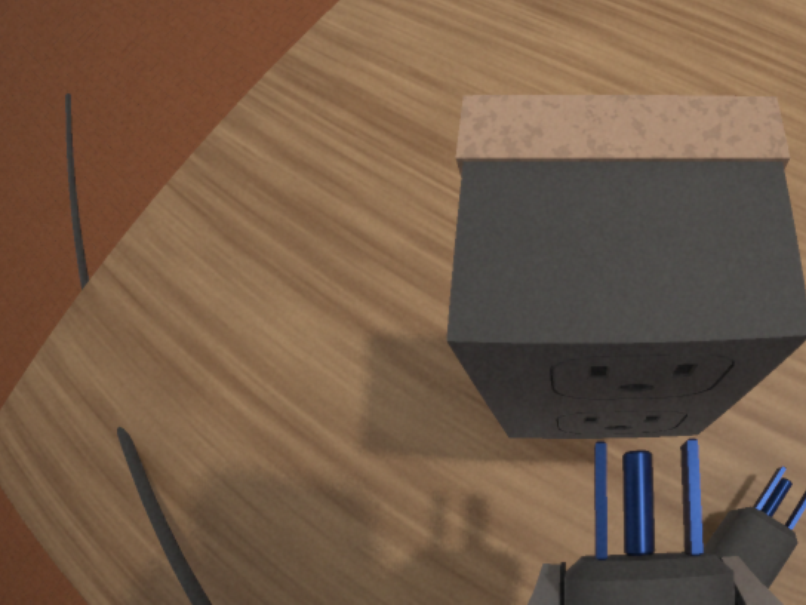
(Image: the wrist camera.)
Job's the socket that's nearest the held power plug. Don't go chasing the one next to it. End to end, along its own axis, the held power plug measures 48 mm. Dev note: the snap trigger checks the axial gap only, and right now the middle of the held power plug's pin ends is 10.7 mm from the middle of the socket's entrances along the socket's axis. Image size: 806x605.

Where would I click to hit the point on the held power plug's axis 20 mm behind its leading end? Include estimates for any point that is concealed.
(644, 577)
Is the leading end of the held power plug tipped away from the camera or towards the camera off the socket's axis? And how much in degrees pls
0.0°
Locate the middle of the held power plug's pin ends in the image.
(641, 447)
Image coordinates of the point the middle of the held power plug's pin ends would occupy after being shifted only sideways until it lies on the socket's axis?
(640, 447)
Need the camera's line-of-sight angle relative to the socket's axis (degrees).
76.9°
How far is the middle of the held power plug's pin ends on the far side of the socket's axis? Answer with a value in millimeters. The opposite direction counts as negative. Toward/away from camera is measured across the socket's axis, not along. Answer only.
-0.3
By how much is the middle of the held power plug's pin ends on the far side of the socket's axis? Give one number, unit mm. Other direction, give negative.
-0.3
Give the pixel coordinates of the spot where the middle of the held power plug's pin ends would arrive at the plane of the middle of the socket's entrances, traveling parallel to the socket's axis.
(638, 379)
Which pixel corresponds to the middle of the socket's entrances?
(638, 380)
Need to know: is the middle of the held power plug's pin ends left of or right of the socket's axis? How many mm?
0.0 mm
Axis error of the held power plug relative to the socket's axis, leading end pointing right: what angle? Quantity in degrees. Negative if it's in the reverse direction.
0.0
